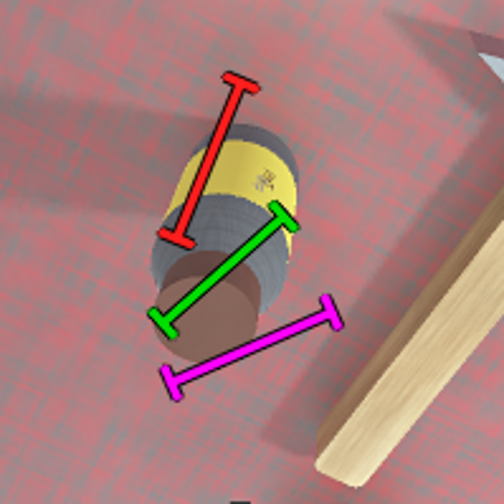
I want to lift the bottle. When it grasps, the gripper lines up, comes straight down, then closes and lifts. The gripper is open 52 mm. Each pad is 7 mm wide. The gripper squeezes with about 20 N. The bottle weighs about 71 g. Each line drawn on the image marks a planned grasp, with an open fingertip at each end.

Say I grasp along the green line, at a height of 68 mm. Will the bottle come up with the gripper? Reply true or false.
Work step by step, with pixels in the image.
Open fingertips: [162, 323] and [283, 216]
Way in: clear.
The fingers overlap it by 23 mm from their tips.
Width at the pads: 34 mm
Once gripped, the pads press on it about 30° from head-on.
Weight: about 71 g
Center of mass: [228, 230], 0 mm horizontally from the middle of where it's gripped
The pads can hold that.
Answer: true
